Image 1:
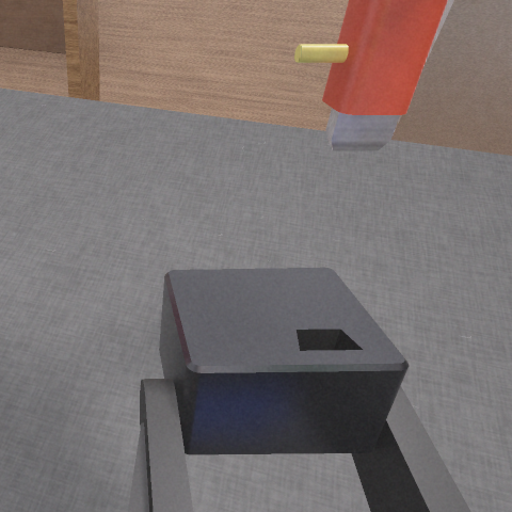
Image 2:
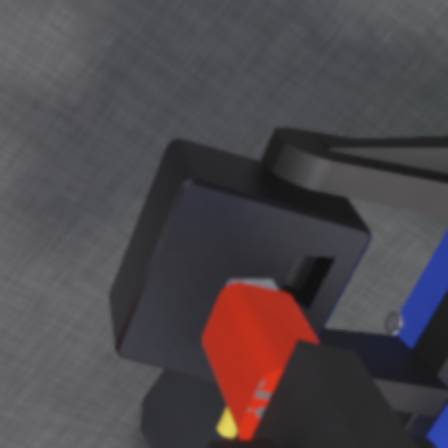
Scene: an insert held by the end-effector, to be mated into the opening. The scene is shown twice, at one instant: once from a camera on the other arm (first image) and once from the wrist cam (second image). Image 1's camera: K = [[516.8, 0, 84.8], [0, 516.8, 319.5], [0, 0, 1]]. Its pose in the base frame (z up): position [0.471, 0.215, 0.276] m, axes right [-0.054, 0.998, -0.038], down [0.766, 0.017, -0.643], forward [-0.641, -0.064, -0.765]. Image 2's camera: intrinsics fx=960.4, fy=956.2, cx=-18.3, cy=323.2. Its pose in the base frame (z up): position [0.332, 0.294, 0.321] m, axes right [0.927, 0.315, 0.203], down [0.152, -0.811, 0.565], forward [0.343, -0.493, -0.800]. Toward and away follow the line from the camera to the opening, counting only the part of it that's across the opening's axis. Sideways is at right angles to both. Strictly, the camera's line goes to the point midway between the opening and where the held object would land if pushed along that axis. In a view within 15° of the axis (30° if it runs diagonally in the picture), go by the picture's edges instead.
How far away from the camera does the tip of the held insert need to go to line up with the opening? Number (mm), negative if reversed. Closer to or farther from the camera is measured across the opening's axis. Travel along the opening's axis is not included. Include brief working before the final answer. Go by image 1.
Image 1: tip at x=350, y=146, opening at x=324, y=339
Image 2: tip at x=236, y=299, opening at x=305, y=279
Let g be the gap along the axis, d the offset away from image 1's camera, and s the offset to the right in image 1
s ≈ -3.7 mm
In image 1 it looks 28.6 mm out along the axis: 0.84 g + 0.55 d + 0.01 s = 28.6
In image 2 it looks -1.4 mm out along the axis: 0.52 g - 0.82 d - 0.23 s = -1.4
Solving: g = 22.8 mm, d = 17.2 mm
So: -17.2

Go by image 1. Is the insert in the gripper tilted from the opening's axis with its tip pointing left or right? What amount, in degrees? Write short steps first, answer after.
Tip at x=350, y=146
10 mm back along its center line: x=373, y=73
If it were straight, that would be at x=369, y=72
The difference has a component of 3.8 px right
At about 8.05 px/mm, that's 3.8 / 8.05 = 0.5 mm
Its back end leans asin(0.5 / 10) = 3° that way, so its tip points left
So: left, 3°

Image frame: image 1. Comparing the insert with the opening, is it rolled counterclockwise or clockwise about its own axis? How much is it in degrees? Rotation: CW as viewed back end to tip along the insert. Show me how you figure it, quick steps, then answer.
Across its tip, its midline runs from x=328, y=146 to x=371, y=146
Matched to the opening, that would run from x=328, y=146 to x=372, y=146
So it's rolled about 1° counterclockwise
So: counterclockwise, 1°

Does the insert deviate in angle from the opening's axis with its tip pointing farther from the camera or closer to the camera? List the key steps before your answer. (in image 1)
If it were straight, the insert would be seen about 75° from end-on
It's seen about 73° from end-on
Its back end leans 75 - 73 = 2° closer to the camera, so its tip points farther from the camera
So: farther

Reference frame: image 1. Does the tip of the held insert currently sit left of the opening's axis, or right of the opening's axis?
left

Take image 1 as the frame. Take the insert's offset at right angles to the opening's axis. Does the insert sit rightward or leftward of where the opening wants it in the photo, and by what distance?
Leftward, 3.7 mm
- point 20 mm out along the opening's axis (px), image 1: x=363, y=210
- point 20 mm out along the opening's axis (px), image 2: x=342, y=351
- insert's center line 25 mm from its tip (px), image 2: x=294, y=418
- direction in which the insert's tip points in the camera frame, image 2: [0.00, -0.49, 0.87]
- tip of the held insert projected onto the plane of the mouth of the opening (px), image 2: x=207, y=221
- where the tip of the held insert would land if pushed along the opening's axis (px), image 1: x=314, y=280
